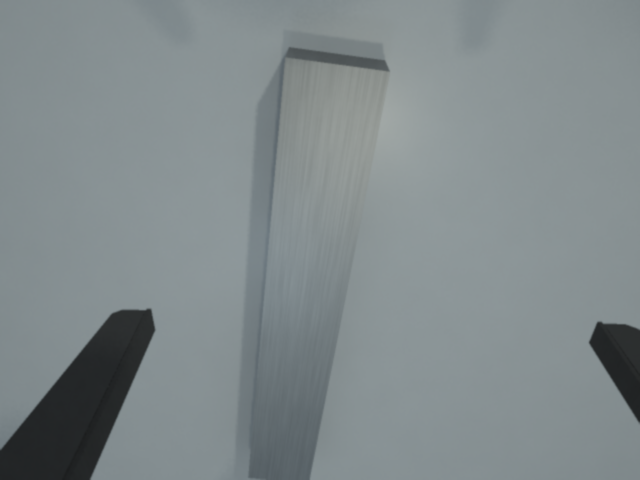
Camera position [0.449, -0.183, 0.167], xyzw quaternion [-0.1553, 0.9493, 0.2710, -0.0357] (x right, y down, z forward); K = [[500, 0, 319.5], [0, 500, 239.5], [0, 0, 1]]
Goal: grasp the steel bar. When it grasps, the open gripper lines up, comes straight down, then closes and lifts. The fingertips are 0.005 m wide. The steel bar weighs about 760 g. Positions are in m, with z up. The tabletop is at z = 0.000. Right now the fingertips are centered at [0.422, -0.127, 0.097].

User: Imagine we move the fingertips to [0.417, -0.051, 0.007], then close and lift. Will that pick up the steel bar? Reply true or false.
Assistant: true

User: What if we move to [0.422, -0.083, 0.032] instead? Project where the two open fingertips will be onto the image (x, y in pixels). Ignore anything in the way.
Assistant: [191, 287] and [428, 294]

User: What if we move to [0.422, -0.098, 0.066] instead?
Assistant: [172, 322] and [473, 330]
